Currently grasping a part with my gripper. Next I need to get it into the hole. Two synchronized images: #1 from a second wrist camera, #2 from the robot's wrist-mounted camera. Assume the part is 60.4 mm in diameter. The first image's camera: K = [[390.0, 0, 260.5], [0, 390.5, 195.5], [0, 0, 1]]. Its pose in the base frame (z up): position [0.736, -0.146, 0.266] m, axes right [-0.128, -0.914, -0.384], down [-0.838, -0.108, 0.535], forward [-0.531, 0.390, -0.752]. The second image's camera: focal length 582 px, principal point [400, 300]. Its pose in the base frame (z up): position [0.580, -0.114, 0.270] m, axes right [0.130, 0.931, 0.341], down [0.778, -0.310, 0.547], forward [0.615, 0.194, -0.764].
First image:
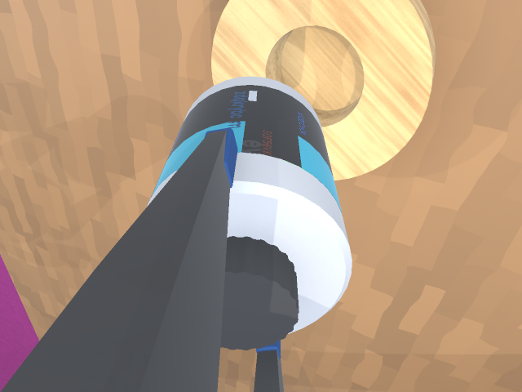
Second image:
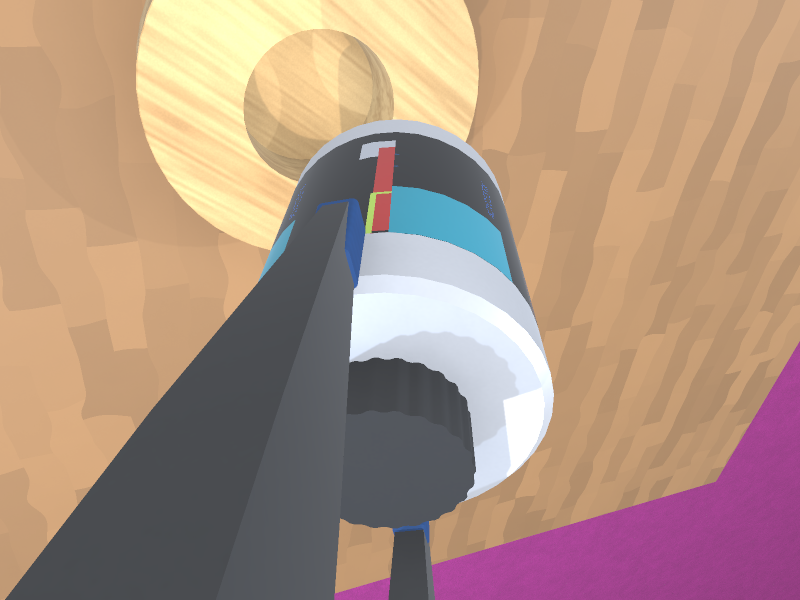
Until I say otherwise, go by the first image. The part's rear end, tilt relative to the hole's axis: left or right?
right
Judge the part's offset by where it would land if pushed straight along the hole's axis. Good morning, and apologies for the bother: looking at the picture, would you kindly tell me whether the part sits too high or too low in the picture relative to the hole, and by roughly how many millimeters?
Too high, by 2 mm
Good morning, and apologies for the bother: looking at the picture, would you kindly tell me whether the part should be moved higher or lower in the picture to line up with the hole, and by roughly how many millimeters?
Lower, by 2 mm
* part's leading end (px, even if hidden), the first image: [252, 144]
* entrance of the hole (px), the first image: [312, 79]
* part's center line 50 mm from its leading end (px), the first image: [246, 216]
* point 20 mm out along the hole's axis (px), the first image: [302, 90]
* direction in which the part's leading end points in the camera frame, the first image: [0.02, -0.58, 0.81]
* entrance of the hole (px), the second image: [321, 111]
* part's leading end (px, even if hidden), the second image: [397, 220]
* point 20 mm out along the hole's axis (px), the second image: [334, 127]
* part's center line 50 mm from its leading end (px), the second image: [391, 328]
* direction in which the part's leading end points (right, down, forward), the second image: [0.02, -0.58, 0.81]
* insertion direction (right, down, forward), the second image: [-0.34, -0.55, 0.76]
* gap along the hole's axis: 96 mm
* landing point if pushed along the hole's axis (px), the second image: [319, 118]
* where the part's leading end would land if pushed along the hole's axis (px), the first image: [314, 76]
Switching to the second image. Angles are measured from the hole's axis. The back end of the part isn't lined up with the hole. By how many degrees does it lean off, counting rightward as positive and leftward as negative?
-21°
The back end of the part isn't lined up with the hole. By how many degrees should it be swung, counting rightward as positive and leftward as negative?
+21°
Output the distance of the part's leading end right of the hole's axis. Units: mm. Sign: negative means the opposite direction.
-1
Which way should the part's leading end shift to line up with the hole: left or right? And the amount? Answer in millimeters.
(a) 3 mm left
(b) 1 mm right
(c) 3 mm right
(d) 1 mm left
b
